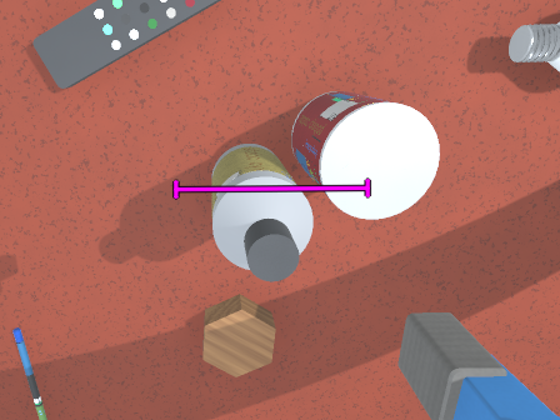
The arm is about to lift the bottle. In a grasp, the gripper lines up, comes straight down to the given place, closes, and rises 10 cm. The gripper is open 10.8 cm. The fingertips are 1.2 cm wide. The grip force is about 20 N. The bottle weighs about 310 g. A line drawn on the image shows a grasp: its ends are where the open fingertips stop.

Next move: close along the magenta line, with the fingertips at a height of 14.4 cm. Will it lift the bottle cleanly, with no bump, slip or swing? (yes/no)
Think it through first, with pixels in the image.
Open fingertips: [176, 189] and [367, 188]
Way in: clear.
Between the pads: nothing. They close 1.2 cm to the side of it.
Answer: no
